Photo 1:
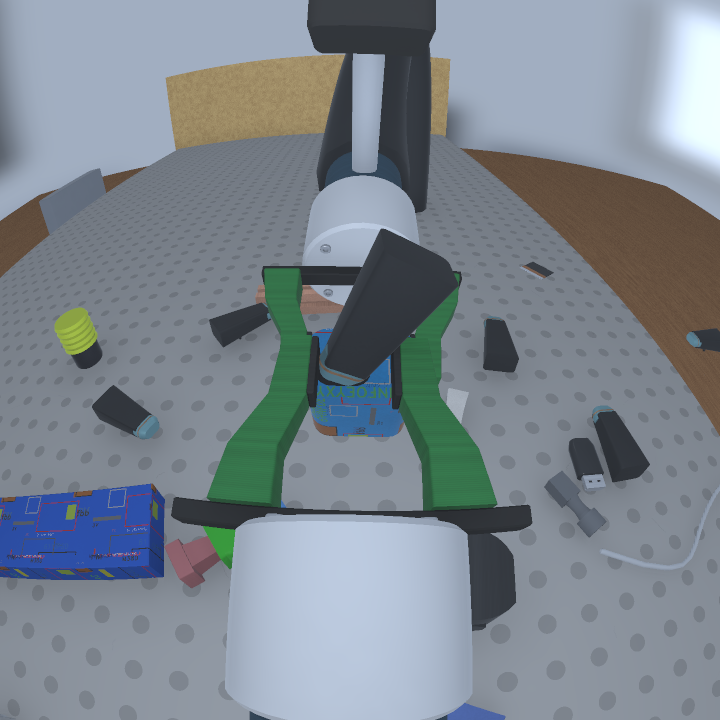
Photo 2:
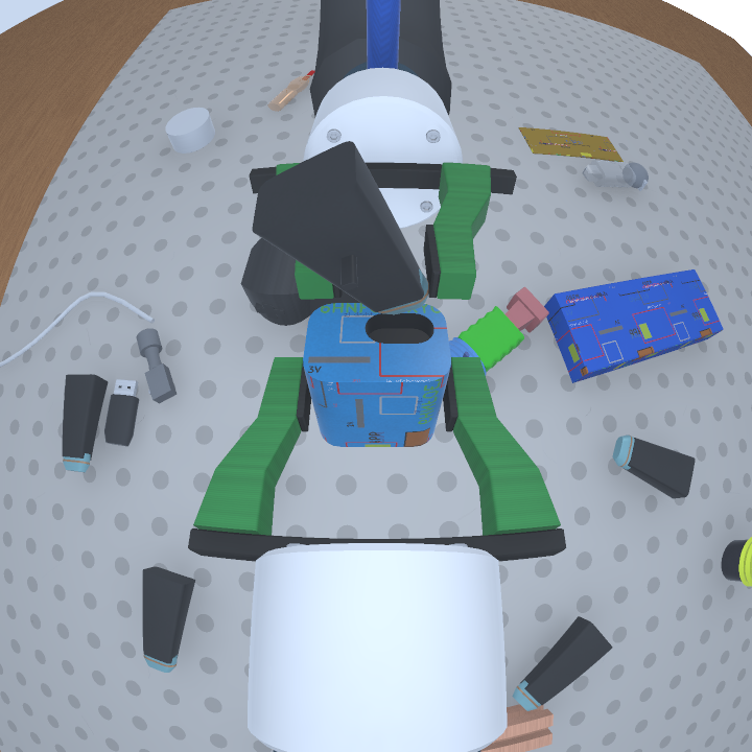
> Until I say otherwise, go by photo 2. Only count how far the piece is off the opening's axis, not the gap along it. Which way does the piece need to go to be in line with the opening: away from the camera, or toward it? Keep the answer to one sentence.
It needs to go toward the camera.
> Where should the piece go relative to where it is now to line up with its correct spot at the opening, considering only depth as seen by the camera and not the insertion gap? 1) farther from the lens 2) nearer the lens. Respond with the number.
2
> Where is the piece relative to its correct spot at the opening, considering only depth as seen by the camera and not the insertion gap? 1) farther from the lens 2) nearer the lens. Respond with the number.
1
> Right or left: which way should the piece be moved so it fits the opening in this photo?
left
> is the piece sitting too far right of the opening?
yes
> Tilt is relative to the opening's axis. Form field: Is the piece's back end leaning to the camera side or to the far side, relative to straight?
The back end leans 18° to the camera side.
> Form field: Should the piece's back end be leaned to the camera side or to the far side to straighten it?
The back end should be leaned 18° to the far side.
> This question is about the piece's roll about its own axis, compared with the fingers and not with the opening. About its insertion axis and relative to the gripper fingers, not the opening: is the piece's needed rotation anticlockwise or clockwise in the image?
clockwise
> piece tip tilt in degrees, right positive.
25
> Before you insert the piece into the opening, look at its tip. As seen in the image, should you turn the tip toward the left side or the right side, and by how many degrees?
The left side, 25 degrees
